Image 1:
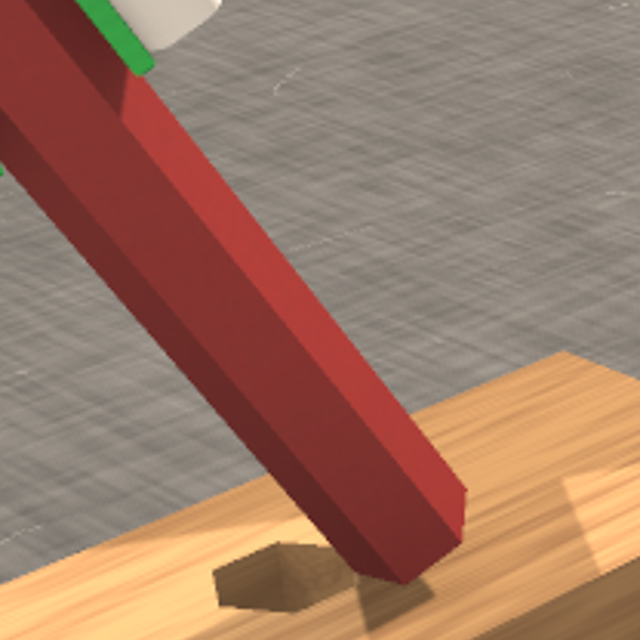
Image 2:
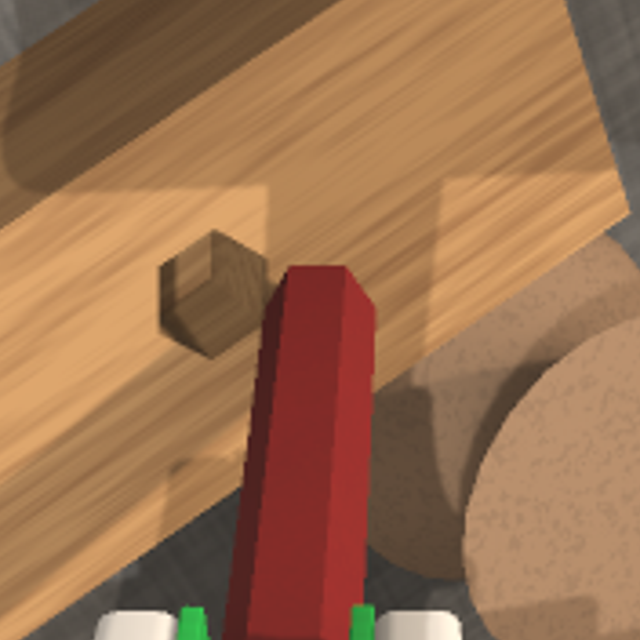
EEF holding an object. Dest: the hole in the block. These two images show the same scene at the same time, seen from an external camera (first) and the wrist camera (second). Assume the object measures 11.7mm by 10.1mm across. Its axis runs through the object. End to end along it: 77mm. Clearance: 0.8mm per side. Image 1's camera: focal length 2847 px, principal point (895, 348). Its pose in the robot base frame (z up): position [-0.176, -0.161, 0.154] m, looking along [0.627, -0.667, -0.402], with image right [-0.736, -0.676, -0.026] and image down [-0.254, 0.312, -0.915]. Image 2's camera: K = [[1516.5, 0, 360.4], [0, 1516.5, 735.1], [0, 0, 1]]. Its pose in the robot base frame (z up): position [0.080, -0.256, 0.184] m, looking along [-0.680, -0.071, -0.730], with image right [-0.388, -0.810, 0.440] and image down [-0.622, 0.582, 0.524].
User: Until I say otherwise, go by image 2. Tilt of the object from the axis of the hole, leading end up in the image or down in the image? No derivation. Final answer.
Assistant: Up
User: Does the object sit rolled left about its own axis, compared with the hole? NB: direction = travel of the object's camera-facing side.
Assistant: No
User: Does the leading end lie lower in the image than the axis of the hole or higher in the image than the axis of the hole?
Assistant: Lower
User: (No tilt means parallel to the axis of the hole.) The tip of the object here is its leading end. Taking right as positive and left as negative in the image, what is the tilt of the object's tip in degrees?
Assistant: 27.1°
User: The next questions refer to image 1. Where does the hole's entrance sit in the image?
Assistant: (286, 576)
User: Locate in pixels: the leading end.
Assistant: (413, 532)
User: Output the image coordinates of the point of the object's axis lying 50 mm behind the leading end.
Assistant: (85, 135)
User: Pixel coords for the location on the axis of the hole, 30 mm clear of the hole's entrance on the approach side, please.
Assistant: (244, 246)
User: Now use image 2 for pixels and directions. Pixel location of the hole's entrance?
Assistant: (213, 296)
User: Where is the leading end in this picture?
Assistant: (320, 307)
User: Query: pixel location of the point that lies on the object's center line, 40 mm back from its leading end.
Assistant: (297, 571)
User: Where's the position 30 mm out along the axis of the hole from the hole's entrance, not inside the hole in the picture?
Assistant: (339, 402)
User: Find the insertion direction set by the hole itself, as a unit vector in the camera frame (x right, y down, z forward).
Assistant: [-0.44, -0.52, 0.73]
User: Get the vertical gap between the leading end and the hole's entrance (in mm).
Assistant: 2.8 mm
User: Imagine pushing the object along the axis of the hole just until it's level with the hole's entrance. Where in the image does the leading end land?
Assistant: (309, 299)
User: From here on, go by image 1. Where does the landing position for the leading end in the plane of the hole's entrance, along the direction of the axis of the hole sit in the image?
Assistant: (416, 561)
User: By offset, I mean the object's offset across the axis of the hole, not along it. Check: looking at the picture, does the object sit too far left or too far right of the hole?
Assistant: Too far right
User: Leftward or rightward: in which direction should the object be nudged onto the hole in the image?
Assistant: Leftward
